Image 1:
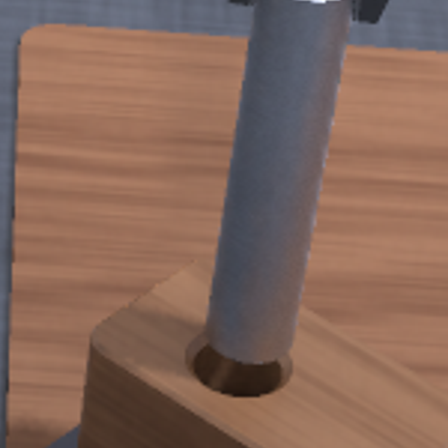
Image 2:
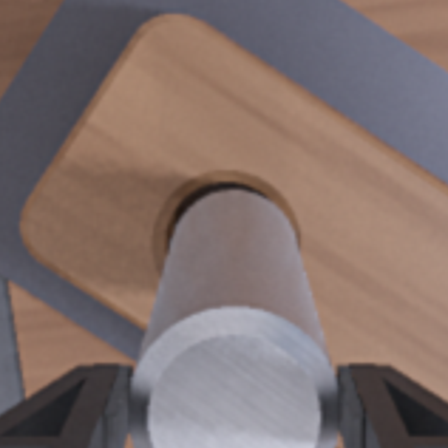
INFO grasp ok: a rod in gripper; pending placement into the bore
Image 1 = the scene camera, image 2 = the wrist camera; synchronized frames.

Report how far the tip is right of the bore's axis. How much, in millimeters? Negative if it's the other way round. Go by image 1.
+1.2

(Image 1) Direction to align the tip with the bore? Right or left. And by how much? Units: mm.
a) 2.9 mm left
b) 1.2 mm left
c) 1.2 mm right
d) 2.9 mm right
b

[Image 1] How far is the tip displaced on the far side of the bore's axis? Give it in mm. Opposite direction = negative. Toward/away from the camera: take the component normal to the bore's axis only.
-0.1

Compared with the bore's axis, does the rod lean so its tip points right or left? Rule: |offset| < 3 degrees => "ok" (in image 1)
ok
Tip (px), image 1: (247, 341)
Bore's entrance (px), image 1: (238, 361)
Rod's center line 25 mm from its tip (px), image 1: (263, 249)
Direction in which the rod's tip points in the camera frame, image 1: [-0.06, 0.78, 0.62]
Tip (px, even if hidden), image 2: (234, 250)
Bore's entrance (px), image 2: (226, 244)
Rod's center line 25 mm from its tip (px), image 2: (234, 279)
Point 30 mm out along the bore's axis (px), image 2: (225, 277)
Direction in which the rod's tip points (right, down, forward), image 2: [0.00, -0.13, 0.99]
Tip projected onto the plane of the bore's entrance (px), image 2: (234, 244)
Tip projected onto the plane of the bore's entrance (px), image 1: (244, 362)

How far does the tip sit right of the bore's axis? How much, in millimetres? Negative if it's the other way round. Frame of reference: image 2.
+1.2

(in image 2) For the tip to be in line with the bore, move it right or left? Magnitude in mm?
1.2 mm left
